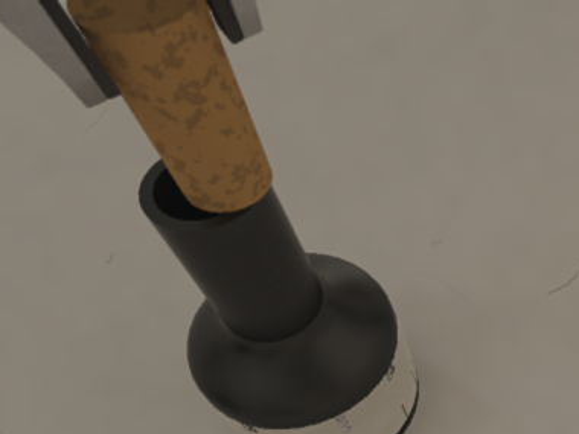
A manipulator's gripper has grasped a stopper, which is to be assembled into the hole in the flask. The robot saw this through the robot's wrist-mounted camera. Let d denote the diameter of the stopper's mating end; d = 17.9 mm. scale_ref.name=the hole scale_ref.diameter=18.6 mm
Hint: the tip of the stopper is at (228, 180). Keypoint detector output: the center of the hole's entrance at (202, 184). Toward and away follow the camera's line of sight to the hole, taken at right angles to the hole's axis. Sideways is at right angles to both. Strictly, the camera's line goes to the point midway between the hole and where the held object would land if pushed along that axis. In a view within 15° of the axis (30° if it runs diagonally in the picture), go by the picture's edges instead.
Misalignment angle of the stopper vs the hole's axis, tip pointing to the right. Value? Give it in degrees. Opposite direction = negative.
-2
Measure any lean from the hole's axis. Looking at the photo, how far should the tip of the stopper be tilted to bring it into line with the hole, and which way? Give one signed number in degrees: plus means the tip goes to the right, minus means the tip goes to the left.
2°
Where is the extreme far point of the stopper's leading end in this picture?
(212, 153)
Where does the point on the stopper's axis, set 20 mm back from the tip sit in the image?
(181, 87)
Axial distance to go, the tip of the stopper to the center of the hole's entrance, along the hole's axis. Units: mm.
0.4 mm
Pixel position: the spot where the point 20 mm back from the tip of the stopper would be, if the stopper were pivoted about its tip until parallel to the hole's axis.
(177, 89)
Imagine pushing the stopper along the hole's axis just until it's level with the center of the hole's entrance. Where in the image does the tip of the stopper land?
(229, 182)
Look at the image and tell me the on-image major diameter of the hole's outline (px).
101
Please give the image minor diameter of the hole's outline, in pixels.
67
